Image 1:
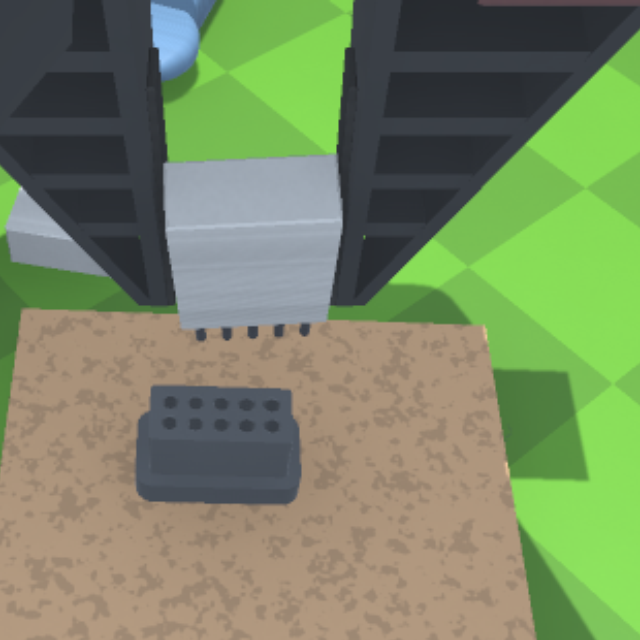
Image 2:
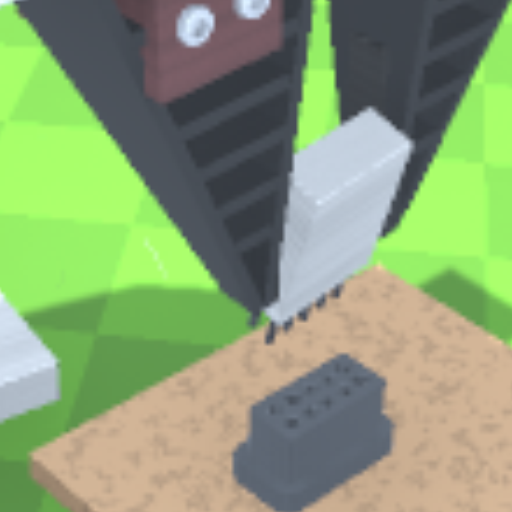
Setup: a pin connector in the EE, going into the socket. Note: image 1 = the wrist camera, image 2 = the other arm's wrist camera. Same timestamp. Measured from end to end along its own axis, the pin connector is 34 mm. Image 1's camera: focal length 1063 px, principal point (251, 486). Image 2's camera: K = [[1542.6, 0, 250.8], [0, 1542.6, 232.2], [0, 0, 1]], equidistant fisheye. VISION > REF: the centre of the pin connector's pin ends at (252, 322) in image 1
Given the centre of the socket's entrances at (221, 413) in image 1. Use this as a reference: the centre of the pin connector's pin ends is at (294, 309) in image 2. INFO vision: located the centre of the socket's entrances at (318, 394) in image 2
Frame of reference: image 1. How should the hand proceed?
Tilt the pin connector's rear end 2.6° to the right and 17.3° further from the camera, pivoting on its bottom. Turn it 3.3° clockwise, as seen from its rear end. Move the pin connector 3 mm to the left and 10 mm nearer to the camera. Then slide it straight in.
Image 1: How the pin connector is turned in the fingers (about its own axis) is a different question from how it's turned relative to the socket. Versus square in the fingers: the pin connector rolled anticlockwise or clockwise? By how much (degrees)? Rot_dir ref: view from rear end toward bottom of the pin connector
3.3° anticlockwise
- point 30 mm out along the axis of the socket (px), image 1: (232, 258)
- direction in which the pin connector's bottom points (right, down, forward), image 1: [0.00, 0.25, 0.97]
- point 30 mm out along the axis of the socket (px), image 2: (330, 223)
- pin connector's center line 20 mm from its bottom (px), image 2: (322, 222)
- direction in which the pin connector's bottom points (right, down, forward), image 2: [-0.17, 0.63, 0.76]
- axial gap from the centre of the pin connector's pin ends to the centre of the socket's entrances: 8 mm
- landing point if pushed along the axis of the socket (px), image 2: (291, 352)
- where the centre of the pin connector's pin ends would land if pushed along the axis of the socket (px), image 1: (248, 359)
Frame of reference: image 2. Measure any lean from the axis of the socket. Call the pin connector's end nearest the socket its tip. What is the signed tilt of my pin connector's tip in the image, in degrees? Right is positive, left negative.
-9.5°
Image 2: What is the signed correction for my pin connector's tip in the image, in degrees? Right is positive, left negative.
9.5°
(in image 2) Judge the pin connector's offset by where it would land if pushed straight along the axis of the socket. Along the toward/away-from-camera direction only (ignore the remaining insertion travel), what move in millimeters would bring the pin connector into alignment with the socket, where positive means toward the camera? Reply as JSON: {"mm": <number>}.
{"mm": 9}
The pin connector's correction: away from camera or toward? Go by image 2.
Toward the camera.
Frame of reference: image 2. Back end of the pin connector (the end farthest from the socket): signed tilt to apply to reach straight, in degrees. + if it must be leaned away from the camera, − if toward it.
14.7°
